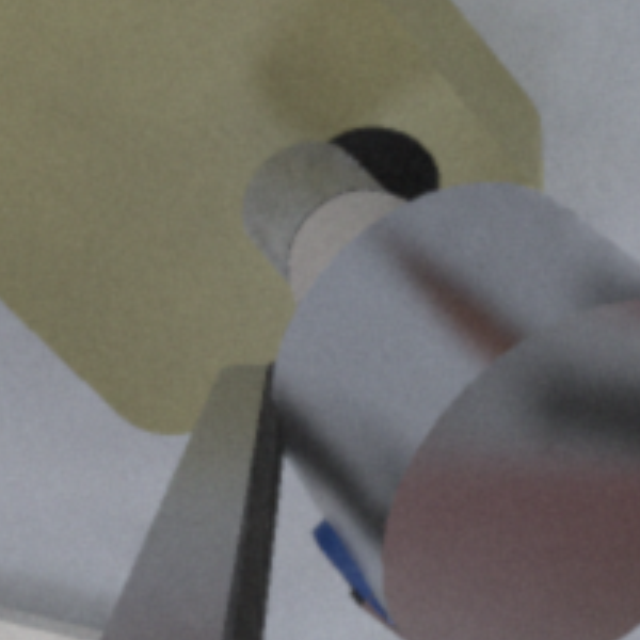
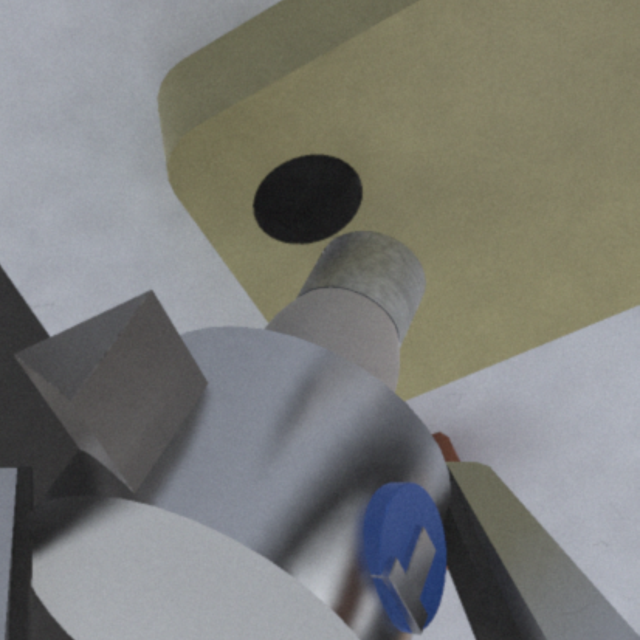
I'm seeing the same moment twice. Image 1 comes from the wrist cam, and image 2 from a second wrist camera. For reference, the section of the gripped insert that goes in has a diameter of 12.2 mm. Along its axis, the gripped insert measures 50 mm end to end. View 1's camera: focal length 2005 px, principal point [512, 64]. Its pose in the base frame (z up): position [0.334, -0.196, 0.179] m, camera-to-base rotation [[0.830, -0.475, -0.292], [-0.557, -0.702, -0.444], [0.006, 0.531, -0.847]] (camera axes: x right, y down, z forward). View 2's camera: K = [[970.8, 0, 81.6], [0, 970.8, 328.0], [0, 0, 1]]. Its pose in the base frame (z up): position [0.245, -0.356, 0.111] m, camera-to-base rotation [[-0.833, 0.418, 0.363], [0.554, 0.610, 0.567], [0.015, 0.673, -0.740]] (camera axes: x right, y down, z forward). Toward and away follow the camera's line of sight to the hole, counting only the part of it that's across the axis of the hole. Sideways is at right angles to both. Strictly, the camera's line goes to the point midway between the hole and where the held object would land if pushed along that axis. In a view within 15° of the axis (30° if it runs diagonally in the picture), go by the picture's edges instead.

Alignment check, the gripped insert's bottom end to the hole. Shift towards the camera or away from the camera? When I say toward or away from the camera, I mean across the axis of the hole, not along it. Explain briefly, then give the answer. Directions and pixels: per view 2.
View 2: tip at [372, 272], hole at [307, 201]
View 1: tip at [299, 196], hole at [375, 180]
Let g be the gap along the axis, d the offset away from view 2's camera, and s the offset to the right in view 2
s ≈ 4.3 mm
In view 2 it looks 10.2 mm out along the axis: 0.6 g + 0.8 d - 0.02 s = 10.2
In view 1 it looks 2.2 mm out along the axis: 0.58 g - 0.7 d + 0.42 s = 2.2
Solving: g = 8.5 mm, d = 6.5 mm
Answer: towards
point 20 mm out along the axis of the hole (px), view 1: [363, 307]
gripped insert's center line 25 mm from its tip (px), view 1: [422, 328]
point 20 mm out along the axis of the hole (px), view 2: [343, 312]
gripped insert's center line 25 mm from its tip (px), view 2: [296, 423]
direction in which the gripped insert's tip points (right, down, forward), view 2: [0.48, -0.64, 0.60]
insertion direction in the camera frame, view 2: [-0.02, -0.67, 0.74]
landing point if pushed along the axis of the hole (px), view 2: [356, 228]
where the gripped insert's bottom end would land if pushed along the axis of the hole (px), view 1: [306, 146]
